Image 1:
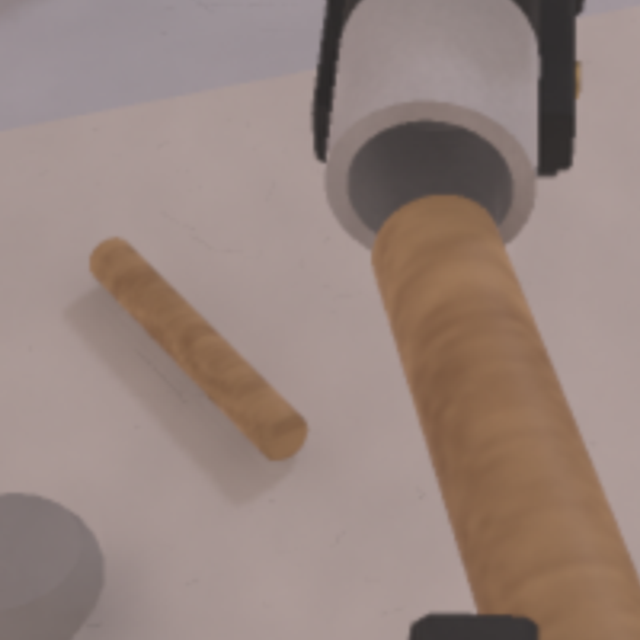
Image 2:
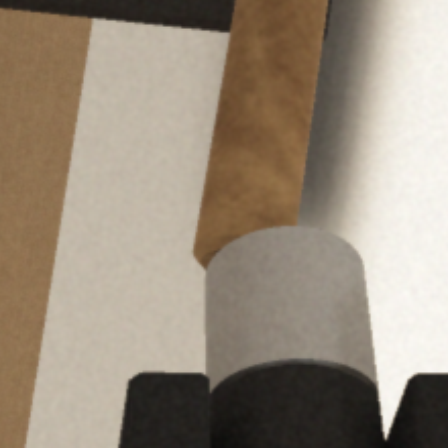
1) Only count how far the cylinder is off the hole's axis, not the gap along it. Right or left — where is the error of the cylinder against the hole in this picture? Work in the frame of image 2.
Left
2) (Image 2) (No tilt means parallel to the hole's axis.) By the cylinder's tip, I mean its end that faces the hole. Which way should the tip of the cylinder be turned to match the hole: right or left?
Right
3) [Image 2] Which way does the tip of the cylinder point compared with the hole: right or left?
Left
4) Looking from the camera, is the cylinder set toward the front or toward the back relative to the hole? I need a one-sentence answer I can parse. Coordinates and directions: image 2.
It is set toward the front.
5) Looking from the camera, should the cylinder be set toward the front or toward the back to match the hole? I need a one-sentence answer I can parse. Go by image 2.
It should be set toward the back.
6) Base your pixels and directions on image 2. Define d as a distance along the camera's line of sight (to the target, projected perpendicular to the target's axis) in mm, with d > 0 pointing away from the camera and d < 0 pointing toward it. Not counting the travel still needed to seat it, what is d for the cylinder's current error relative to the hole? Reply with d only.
-1
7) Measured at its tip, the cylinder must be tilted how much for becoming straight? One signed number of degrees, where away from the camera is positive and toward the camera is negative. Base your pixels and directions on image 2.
-14°
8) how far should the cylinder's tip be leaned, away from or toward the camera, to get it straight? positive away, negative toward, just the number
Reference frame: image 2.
-14°
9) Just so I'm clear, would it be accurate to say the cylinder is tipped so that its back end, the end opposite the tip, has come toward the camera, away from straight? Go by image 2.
Yes
